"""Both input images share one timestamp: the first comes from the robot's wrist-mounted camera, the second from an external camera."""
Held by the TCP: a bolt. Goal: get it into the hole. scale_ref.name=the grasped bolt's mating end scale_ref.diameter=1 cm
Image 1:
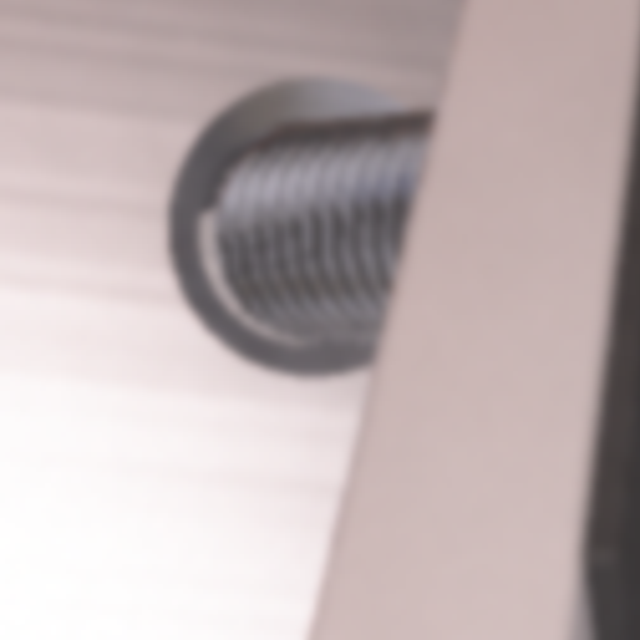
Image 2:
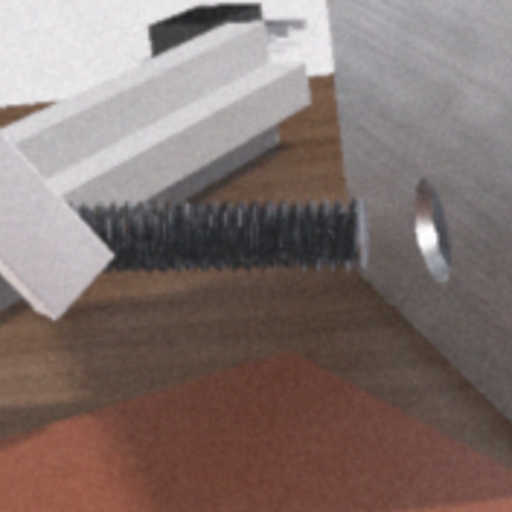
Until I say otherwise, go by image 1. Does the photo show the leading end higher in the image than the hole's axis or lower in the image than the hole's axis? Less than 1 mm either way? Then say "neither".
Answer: lower
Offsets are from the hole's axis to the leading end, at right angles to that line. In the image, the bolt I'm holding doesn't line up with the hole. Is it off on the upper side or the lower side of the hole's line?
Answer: lower
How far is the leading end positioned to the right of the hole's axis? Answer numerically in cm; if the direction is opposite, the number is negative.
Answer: -0.1
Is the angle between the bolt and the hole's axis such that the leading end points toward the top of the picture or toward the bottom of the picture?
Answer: up
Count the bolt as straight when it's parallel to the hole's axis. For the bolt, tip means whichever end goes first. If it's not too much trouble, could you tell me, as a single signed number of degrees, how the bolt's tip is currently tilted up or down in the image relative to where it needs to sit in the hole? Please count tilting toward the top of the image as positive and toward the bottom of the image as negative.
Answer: +6.1°
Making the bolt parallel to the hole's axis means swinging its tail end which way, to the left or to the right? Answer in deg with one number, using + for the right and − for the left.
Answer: -19.3
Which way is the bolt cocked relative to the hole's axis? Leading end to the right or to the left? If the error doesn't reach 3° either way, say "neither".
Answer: left
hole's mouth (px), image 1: [315, 225]
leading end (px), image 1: [307, 230]
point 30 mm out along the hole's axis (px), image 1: [403, 122]
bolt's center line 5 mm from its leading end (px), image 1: [356, 229]
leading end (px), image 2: [365, 234]
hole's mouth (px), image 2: [432, 230]
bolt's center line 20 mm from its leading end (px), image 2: [214, 236]
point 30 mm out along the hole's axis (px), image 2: [214, 273]
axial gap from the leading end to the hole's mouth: 1.0 cm
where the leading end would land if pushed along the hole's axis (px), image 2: [434, 220]
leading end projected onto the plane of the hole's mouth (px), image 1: [284, 258]
